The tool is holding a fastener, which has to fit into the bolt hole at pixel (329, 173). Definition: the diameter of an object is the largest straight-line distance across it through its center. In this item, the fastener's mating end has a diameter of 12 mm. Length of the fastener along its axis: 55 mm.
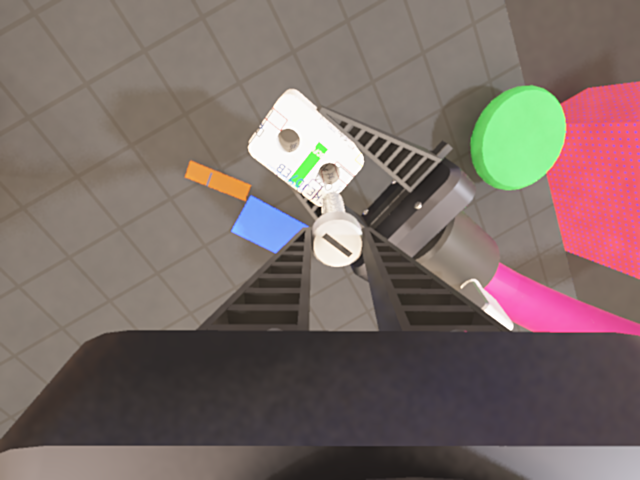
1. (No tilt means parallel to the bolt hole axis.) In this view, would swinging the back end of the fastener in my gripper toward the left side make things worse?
Yes
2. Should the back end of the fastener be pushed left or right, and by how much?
Right, 2°
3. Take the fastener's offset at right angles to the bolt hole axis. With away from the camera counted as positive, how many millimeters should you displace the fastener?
-14.0 mm
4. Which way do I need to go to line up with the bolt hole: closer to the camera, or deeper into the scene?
Closer to the camera.
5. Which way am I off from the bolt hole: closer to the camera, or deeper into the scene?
Deeper into the scene.
